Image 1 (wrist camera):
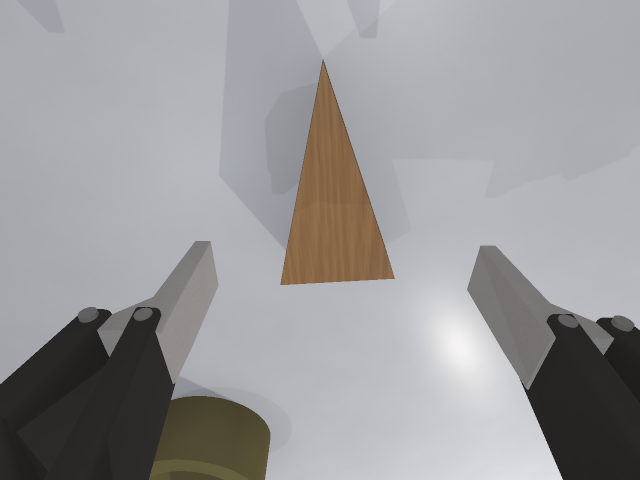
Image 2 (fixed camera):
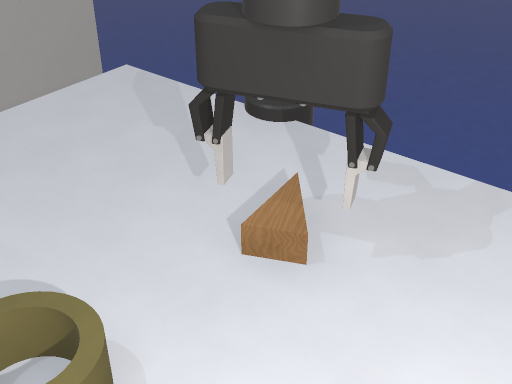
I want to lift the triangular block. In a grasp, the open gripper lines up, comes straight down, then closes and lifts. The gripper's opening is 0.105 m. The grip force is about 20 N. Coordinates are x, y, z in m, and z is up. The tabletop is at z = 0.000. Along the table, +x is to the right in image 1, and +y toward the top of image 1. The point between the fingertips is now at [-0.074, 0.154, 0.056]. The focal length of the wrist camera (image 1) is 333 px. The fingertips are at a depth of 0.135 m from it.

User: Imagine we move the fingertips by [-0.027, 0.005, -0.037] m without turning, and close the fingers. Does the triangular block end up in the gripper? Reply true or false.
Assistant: true

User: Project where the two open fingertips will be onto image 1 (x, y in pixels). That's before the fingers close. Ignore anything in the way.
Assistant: [180, 211] and [392, 215]

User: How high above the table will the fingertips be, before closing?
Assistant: 0.019 m

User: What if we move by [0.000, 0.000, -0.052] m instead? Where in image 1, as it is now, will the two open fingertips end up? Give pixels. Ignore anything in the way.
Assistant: [241, 210] and [436, 213]

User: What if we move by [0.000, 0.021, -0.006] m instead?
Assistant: [210, 210] and [480, 215]

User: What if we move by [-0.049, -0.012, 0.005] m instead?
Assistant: [98, 295] and [352, 299]
